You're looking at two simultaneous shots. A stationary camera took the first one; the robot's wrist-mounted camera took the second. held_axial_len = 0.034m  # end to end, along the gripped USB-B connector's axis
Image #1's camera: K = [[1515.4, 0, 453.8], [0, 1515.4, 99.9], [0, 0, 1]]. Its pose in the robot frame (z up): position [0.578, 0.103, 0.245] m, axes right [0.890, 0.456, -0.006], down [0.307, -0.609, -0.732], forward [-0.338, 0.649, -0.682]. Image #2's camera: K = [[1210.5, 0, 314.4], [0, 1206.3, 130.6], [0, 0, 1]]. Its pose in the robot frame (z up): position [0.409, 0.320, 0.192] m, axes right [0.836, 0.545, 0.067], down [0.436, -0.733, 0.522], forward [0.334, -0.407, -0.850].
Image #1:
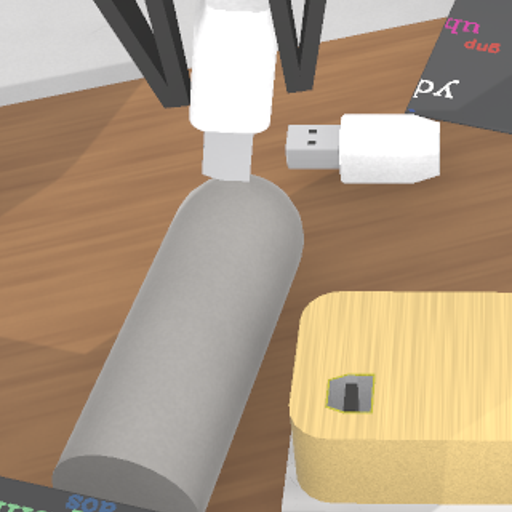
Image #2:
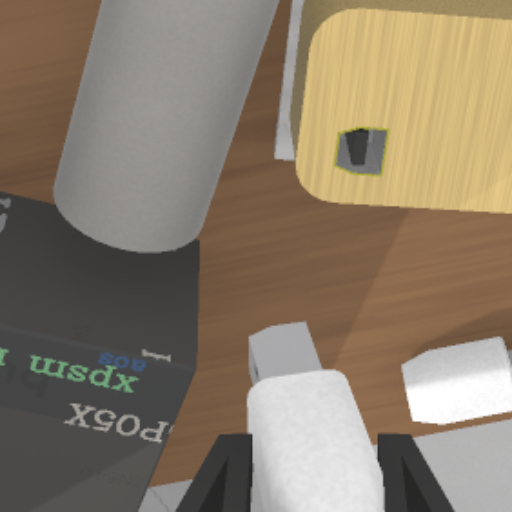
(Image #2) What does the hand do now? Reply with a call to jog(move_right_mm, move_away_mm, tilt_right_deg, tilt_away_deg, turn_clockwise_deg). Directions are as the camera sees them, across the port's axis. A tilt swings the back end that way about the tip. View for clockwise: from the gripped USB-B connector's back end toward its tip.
jog(16.5, 3.4, -8, -4, 6)
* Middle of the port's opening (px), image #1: [350, 393]
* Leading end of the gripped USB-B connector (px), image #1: [226, 164]
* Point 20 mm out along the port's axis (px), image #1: [344, 316]
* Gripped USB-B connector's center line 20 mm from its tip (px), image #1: [233, 65]
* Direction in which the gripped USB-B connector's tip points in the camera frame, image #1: [-0.15, 0.76, 0.64]
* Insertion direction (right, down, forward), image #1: [0.01, 0.78, 0.62]
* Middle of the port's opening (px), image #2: [360, 151]
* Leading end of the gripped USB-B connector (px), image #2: [276, 348]
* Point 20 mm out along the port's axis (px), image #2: [375, 211]
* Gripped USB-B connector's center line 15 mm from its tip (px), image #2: [302, 430]
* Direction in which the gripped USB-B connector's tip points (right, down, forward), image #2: [-0.22, -0.48, 0.85]
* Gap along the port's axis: 55 mm
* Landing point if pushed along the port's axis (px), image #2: [260, 148]
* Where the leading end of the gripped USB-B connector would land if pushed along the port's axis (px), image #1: [256, 396]
